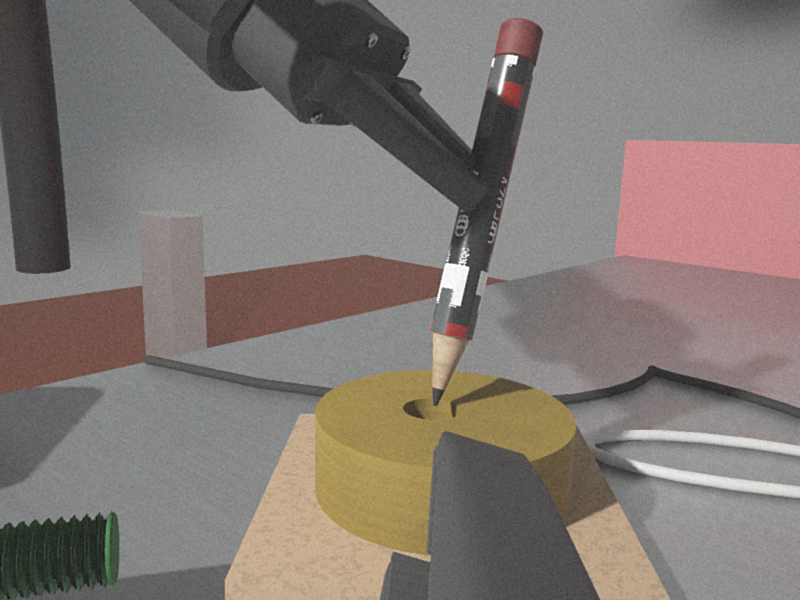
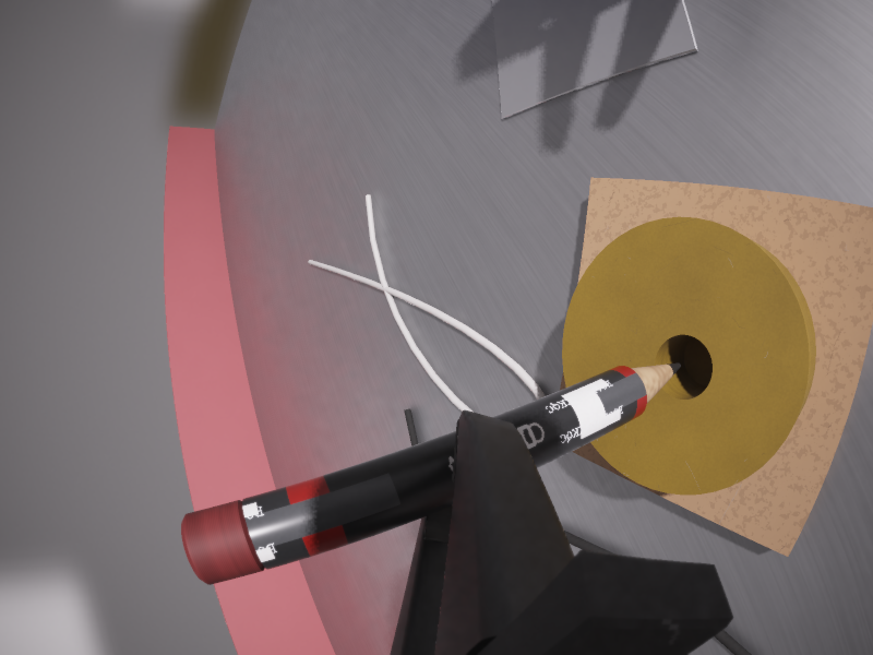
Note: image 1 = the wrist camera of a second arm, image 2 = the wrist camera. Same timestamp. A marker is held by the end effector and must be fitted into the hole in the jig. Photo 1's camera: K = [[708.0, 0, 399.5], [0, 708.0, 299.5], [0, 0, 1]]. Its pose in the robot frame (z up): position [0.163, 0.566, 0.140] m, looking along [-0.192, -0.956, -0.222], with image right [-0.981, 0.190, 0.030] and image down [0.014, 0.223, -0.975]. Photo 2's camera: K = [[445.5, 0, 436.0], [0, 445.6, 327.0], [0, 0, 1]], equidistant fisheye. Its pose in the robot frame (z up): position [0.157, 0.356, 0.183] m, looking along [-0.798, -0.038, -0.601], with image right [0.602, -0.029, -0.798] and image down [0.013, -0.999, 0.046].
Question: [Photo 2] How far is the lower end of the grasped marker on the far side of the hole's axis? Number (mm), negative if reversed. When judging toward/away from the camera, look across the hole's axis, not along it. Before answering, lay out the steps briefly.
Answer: Photo 2: leading end at (678, 365), hole at (682, 367)
Photo 1: leading end at (434, 405), hole at (431, 408)
Let g be the gap along the axis, d the offset away from photo 2's camera, and s the offset downward in photo 2
s ≈ -1.0 mm
In photo 2 it looks 1.1 mm out along the axis: 0.38 g + 0.92 d + 0.01 s = 1.1
In photo 1 it looks 1.1 mm out along the axis: 0.93 g + 0.21 d + 0.3 s = 1.1
Solving: g = 1.4 mm, d = 0.6 mm
Answer: 0.6

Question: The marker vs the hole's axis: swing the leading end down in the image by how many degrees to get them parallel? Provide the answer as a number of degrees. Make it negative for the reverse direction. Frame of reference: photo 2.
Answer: 6

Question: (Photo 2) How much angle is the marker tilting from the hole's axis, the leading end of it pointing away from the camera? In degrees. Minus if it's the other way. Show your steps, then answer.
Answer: If it were straight, the marker would be seen about 23° from end-on
It's seen about 41° from end-on
Its rear end leans 41 - 23 = 18° away from the camera, so its leading end points towards the camera
Answer: -18

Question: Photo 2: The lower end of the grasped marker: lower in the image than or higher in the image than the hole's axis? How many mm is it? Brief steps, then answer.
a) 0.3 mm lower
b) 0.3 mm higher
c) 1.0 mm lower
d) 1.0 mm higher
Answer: Leading end at (678, 365), hole at (682, 367)
Gap along the axis ≈ 1.4 mm
Pushed straight in, it lands at (680, 364)
Its miss has a component of 3.2 px up in the image
Scale that way ≈ 3.15 px/mm
Offset = 3.2 / 3.15 = 1.0 mm
Answer: d
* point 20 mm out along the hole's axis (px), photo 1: (434, 354)
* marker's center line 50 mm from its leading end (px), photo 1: (466, 268)
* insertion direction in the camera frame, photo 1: [-0.03, 0.97, 0.22]
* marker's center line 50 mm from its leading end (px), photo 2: (560, 423)
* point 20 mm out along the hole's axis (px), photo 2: (657, 376)
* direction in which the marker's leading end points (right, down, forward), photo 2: [0.90, -0.24, 0.37]
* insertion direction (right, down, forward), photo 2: [0.80, -0.05, 0.60]
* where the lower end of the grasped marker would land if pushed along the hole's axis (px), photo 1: (434, 409)

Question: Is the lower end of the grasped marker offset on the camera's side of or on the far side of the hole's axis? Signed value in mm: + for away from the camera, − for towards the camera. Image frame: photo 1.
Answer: -0.5

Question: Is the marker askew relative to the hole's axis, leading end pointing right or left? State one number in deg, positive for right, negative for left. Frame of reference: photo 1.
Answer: -11

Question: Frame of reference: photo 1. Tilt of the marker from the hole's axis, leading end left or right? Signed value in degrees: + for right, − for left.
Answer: -11
